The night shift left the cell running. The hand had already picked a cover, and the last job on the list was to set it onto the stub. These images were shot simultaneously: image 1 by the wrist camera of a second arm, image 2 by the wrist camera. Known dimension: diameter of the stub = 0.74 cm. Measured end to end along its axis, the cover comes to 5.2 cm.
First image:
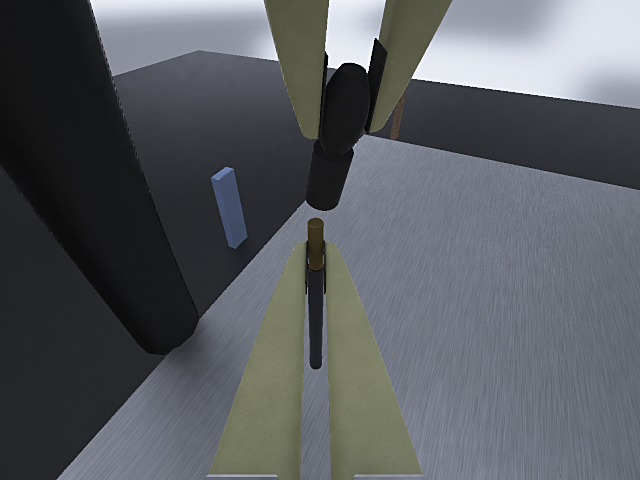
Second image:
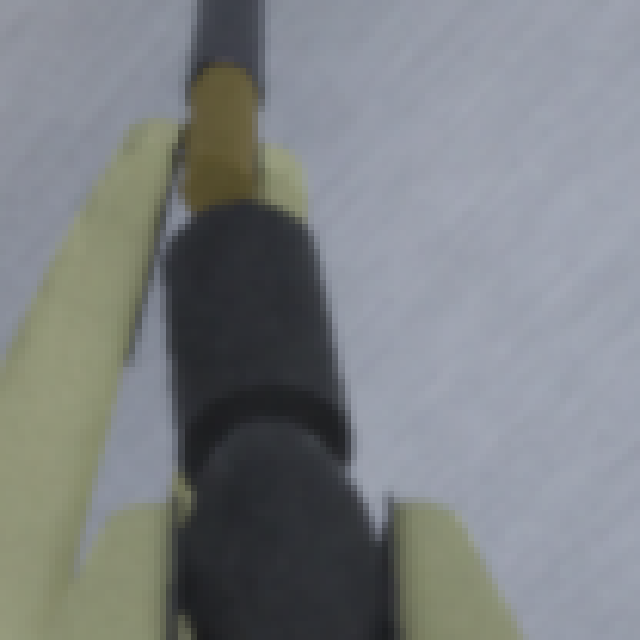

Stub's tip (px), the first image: (315, 221)
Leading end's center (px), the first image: (321, 198)
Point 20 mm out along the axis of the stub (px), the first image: (315, 182)
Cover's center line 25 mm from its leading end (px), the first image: (333, 149)
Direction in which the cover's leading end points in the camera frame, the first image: [-0.15, 0.57, 0.81]
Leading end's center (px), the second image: (240, 264)
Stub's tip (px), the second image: (217, 193)
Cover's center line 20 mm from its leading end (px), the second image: (260, 413)
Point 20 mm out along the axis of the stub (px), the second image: (211, 279)
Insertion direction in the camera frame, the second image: [0.02, -0.49, 0.87]
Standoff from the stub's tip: 13 mm
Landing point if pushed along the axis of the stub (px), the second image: (242, 208)
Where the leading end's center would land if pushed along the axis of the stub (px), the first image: (321, 223)
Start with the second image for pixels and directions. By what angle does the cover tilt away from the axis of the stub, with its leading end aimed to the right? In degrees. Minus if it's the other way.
-6
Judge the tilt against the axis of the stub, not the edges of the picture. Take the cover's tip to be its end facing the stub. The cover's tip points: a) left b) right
a
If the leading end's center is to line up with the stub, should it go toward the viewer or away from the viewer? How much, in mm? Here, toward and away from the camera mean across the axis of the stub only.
1 mm toward
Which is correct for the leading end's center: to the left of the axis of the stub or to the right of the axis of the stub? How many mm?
2 mm right
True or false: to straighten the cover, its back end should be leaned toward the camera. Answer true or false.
true
